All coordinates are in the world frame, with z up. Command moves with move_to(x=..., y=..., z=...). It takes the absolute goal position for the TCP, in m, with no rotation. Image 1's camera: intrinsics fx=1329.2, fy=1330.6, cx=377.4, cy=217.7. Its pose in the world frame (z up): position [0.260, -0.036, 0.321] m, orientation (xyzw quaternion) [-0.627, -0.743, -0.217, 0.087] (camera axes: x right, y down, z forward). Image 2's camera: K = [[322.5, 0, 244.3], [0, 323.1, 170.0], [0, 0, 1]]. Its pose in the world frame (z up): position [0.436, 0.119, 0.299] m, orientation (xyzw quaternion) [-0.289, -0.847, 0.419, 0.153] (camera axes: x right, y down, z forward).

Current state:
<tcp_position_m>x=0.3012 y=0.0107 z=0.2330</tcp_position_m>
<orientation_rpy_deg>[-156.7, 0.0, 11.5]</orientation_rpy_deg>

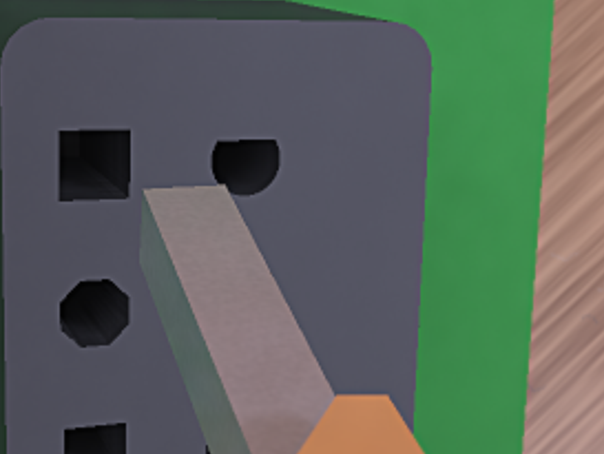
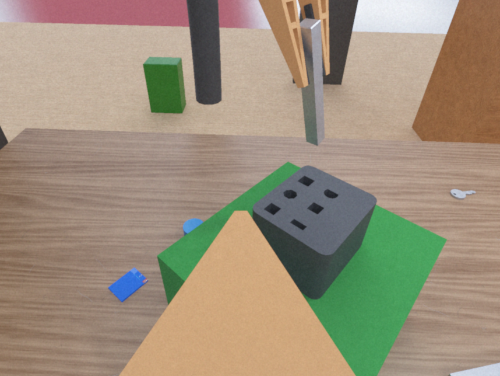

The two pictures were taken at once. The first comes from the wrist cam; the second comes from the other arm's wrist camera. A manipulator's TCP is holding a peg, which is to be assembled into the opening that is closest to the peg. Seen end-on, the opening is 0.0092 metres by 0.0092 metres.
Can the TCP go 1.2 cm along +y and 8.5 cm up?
move_to(x=0.3012, y=0.0227, z=0.3180)
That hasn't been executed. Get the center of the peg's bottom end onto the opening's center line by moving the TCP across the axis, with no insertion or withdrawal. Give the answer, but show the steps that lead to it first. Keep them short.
Now at x=0.3012 y=0.0107 z=0.2330
Move by x=0.0005 y=-0.0016 z=0.0000
x: 0.3012 + 0.0005 = 0.3017
y: 0.0107 - 0.0016 = 0.0091
z: 0.2330 + 0.0000 = 0.2330
Answer: move_to(x=0.3017, y=0.0091, z=0.2330)
